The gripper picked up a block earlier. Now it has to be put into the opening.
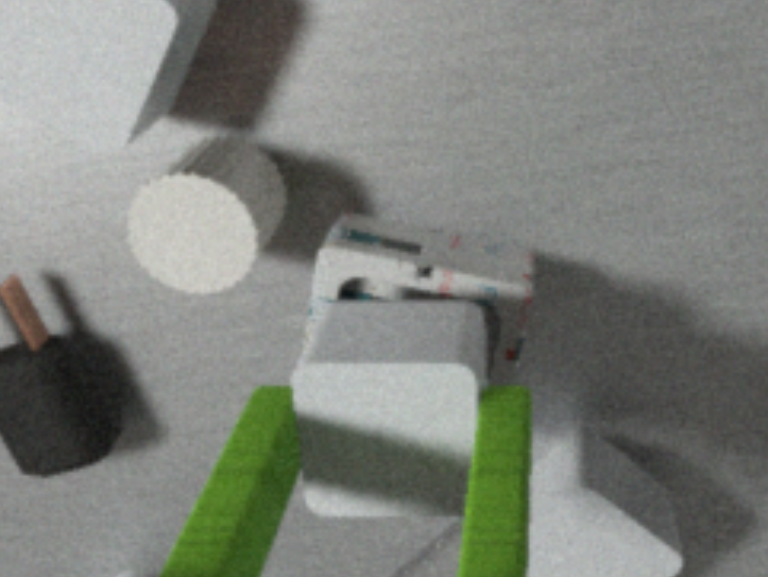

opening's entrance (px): (409,362)
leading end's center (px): (406,373)
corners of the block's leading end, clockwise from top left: (318,301), (484,301), (488,442), (333,442)
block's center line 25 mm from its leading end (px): (389,441)
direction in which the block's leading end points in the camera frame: [0.00, -0.42, 0.91]
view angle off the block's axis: 30°
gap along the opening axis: 9.2 mm
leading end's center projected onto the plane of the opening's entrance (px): (411,352)
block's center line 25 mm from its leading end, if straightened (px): (389,441)
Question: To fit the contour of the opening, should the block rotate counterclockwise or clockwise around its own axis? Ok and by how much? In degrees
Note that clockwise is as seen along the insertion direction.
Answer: clockwise, 13°
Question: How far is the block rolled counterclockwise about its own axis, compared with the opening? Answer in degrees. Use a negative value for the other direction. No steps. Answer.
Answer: 13
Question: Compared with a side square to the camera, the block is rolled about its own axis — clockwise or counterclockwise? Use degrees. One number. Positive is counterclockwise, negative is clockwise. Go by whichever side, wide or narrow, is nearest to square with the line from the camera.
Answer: 16
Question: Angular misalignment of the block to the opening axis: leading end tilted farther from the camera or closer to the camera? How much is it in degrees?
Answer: 0°
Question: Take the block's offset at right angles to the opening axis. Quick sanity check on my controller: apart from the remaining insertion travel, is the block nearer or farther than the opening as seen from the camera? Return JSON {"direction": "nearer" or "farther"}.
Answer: {"direction": "nearer"}
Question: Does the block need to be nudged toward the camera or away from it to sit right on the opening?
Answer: Away from it
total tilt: 0°
